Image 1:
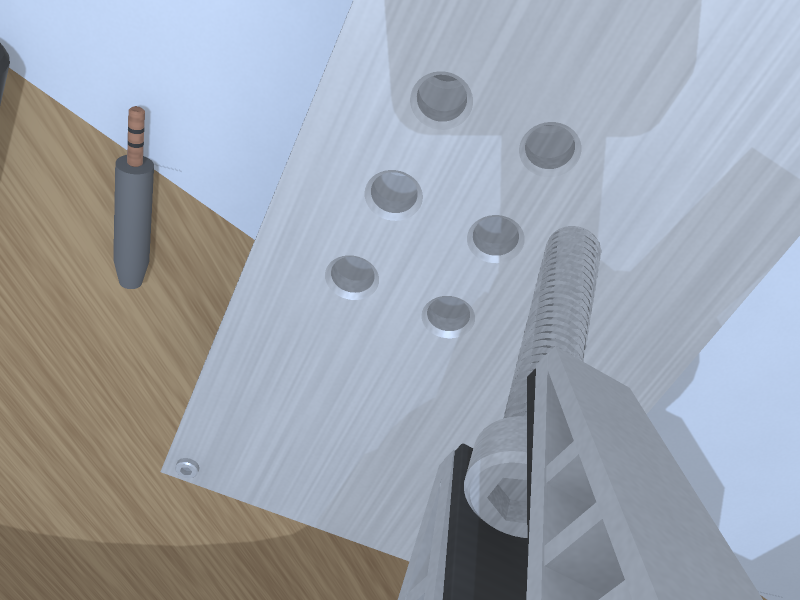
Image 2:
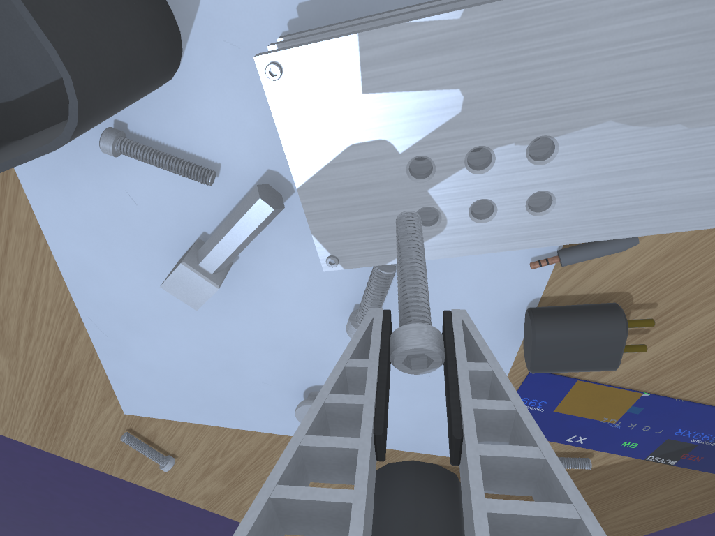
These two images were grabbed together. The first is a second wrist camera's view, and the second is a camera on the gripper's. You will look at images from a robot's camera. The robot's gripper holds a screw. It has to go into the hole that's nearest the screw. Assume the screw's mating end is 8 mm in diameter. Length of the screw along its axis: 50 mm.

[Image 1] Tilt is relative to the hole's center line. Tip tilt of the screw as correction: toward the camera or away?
As correction, the tip should be tilted 3° toward the camera.
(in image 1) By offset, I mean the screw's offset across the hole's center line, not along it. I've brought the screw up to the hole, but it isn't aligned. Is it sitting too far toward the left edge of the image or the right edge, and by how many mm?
The right edge, 2.7 mm
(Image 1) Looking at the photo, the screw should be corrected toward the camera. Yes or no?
No
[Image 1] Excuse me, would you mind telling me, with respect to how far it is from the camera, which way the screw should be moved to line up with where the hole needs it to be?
Farther from the camera
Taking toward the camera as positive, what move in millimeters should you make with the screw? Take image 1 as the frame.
-3.1 mm
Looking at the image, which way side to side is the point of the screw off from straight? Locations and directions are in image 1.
Right
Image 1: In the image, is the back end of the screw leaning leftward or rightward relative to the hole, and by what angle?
Leftward, 8°
